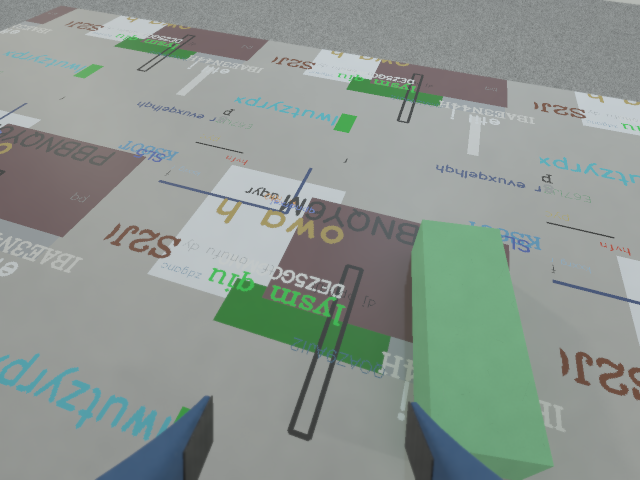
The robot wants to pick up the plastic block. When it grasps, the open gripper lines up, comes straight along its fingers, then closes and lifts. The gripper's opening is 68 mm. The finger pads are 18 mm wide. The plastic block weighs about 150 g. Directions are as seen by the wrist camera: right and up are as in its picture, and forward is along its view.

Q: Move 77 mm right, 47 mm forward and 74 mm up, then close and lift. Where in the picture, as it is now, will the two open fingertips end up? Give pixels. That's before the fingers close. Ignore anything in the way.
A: (403, 216) and (545, 221)

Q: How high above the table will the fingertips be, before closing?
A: 62 mm

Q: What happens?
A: The fingers miss it, and close on air.
